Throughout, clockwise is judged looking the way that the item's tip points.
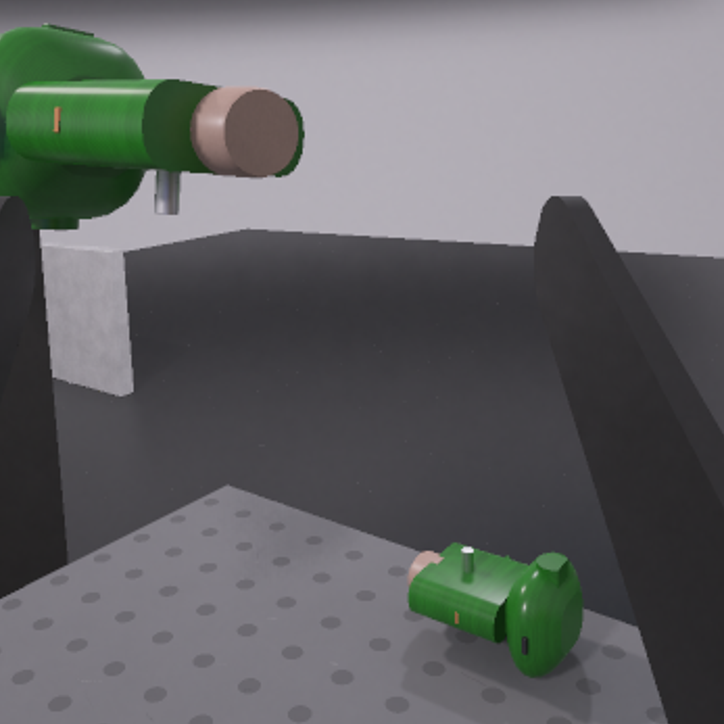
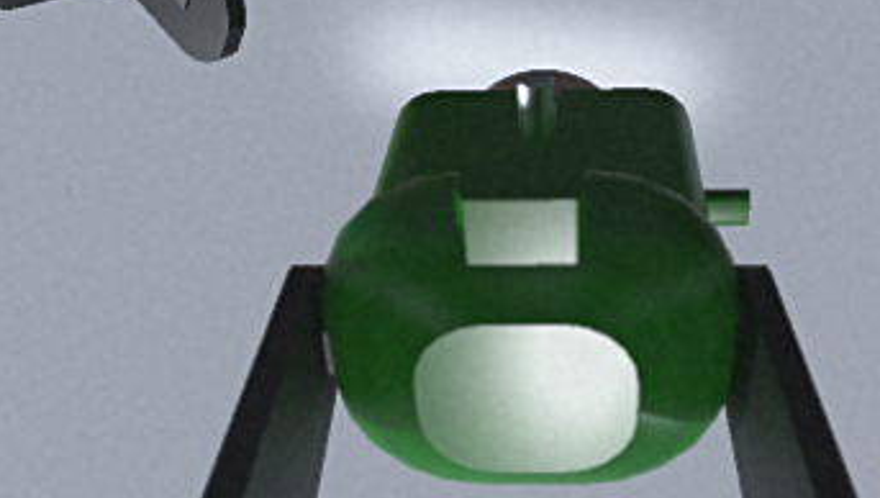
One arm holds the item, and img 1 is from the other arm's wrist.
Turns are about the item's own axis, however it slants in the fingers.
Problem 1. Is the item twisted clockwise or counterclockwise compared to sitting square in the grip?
Counterclockwise
